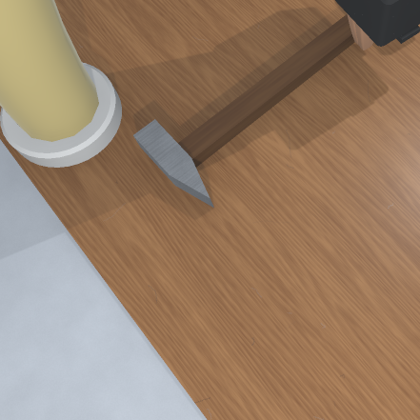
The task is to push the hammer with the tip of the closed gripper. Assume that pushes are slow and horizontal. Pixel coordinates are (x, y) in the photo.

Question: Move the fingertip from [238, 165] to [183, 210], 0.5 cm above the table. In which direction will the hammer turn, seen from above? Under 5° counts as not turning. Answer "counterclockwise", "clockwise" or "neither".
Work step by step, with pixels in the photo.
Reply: In the photo, it goes mostly left.
The center of mass is at [187, 149].
The push's line passes below the center of mass.
Pushing left, below the center of mass, turns it clockwise.
Answer: clockwise
